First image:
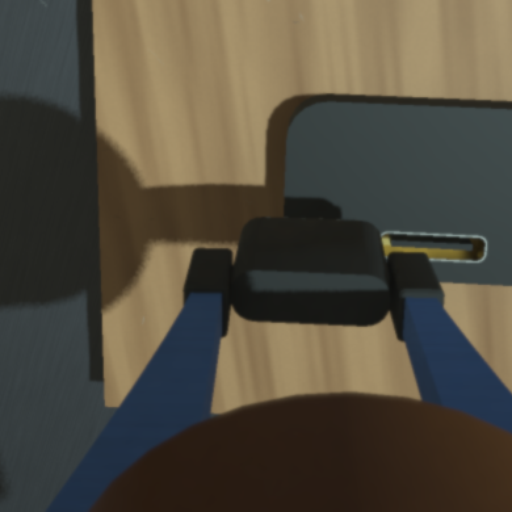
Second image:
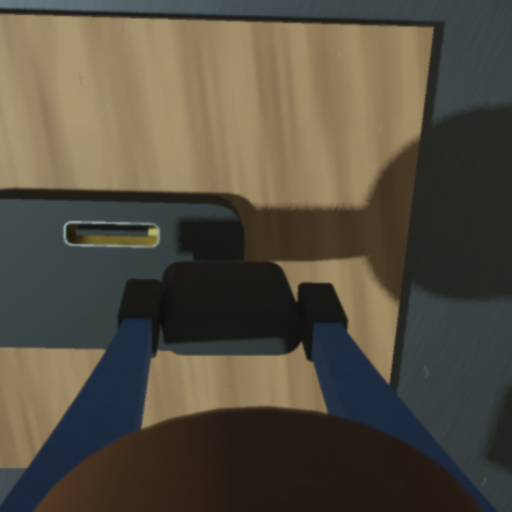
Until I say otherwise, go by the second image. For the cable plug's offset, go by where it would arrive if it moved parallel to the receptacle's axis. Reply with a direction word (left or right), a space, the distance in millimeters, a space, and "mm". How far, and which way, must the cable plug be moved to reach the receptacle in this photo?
left 28.3 mm
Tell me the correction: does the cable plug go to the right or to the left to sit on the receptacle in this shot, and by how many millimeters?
To the left, 28.3 millimeters
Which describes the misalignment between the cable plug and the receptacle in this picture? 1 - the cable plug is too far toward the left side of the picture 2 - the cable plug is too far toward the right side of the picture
2
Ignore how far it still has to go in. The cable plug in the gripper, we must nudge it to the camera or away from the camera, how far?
To the camera, 5.3 mm.
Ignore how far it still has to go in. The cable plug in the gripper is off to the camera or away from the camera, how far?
Away from the camera, 5.3 mm.
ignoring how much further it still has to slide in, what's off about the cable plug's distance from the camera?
it's too far
